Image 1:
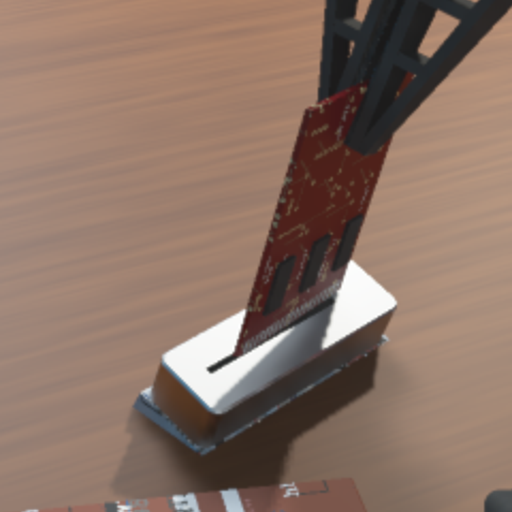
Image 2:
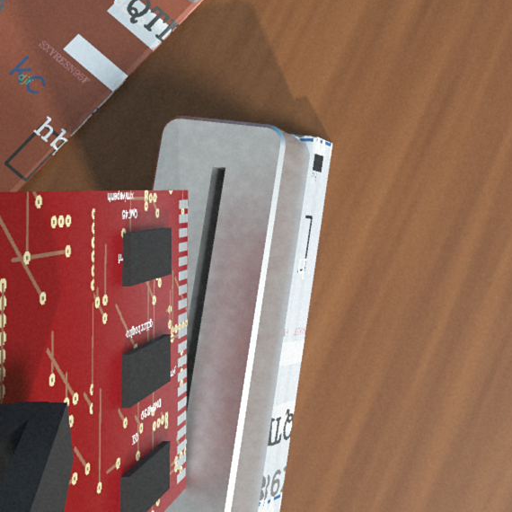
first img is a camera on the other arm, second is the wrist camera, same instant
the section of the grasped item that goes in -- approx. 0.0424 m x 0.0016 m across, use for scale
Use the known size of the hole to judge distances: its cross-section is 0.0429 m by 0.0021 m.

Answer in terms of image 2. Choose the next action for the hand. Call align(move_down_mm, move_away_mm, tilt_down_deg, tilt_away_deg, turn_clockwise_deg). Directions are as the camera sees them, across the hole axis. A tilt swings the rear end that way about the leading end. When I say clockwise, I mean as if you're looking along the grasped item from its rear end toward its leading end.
align(-3.7, -1.2, -7, 6, 7)
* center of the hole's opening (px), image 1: [273, 334]
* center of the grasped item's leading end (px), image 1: [288, 320]
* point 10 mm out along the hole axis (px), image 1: [285, 305]
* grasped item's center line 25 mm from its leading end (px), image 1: [317, 232]
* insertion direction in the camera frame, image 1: [-0.24, 0.65, 0.72]
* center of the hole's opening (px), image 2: [196, 310]
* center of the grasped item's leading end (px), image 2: [181, 338]
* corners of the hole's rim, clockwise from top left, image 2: [212, 166], [225, 167], [178, 461], [165, 459]
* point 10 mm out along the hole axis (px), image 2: [164, 312]
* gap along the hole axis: 3 mm
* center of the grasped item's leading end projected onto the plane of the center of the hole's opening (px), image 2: [189, 337]
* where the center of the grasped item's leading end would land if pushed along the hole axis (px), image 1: [285, 328]

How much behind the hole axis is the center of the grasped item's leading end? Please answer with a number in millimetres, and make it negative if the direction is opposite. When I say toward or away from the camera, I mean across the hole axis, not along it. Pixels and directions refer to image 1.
3

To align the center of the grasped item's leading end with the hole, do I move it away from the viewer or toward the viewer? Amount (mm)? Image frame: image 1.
toward, 3 mm

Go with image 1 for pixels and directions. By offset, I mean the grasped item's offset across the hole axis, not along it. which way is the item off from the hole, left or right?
right
